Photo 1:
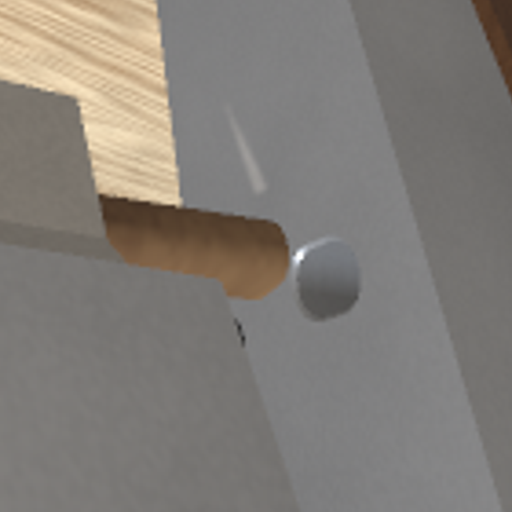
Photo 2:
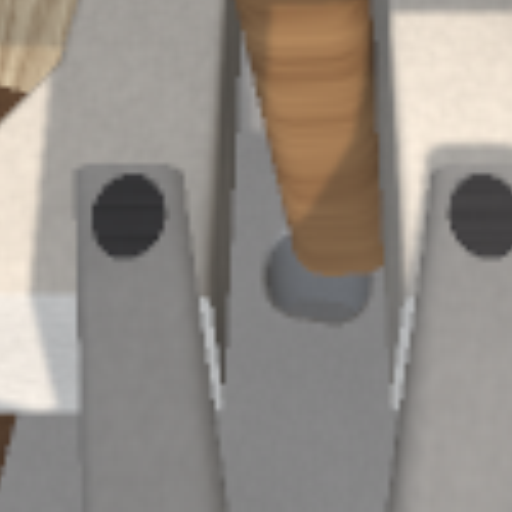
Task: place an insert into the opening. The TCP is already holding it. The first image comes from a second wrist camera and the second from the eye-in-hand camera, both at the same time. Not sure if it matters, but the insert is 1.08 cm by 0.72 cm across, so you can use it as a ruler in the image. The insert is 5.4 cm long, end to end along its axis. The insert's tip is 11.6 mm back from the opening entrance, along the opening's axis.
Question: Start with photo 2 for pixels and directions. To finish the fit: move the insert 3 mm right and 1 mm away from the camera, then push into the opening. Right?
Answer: No. That move goes the wrong way. Tilt the insert's tail end 3° right, pivoting on its tip. Roll it 8° clockwise, as seen from its tail end. Shift the insert 3 mm left and 1 mm away from the camera. Then slide it straight in.
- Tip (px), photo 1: [262, 260]
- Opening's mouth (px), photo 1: [324, 278]
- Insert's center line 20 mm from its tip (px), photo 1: [109, 238]
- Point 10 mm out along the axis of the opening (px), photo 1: [257, 267]
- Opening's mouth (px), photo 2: [317, 273]
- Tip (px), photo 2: [343, 234]
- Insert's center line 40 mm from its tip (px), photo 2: [308, 32]
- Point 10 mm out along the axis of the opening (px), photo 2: [315, 235]
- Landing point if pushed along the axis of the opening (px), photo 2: [344, 278]
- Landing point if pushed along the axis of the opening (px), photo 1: [340, 273]
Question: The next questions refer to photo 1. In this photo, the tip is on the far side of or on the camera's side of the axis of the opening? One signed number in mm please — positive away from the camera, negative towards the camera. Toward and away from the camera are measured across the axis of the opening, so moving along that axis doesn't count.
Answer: -3
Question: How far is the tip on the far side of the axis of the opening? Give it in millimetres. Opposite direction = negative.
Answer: -3
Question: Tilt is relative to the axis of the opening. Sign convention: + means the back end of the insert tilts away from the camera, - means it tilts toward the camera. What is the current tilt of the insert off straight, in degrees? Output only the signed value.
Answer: +3
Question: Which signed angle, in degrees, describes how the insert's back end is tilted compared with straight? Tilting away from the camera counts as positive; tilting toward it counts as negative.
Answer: +3°
